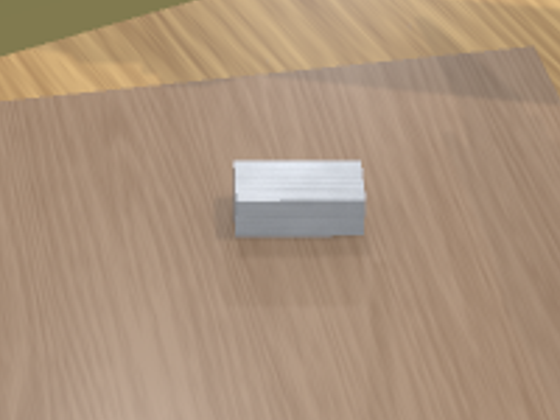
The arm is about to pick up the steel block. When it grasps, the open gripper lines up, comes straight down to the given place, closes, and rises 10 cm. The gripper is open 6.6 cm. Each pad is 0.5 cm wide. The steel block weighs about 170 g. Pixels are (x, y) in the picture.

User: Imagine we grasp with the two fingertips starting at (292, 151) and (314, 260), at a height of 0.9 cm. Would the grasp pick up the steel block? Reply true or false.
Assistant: true
